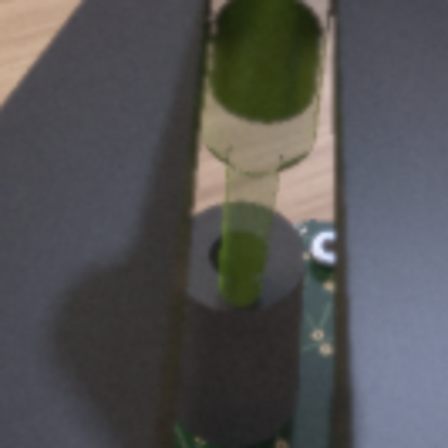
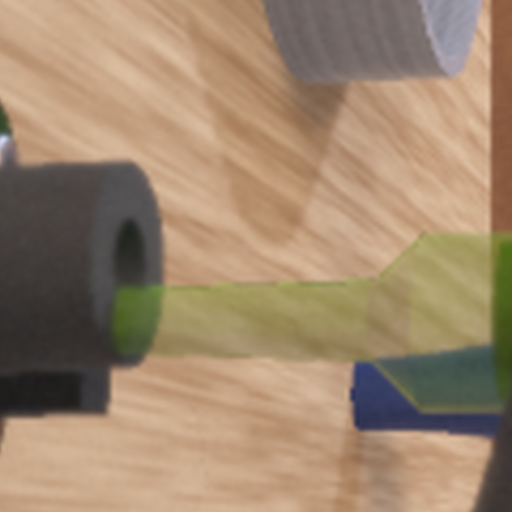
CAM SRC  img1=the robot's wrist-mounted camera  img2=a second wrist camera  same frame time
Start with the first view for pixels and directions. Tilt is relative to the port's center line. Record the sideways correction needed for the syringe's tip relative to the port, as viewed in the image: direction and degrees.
Right, 3°
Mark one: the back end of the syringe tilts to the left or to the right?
right
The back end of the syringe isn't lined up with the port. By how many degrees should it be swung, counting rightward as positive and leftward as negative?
-3°
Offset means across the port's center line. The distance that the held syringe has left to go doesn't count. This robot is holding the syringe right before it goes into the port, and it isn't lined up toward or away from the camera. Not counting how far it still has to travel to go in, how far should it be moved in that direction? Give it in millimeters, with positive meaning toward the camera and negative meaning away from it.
-3.9 mm
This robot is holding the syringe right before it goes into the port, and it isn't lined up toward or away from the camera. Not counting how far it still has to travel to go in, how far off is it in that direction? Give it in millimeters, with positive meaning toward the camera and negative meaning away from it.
+3.9 mm
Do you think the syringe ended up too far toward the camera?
Yes
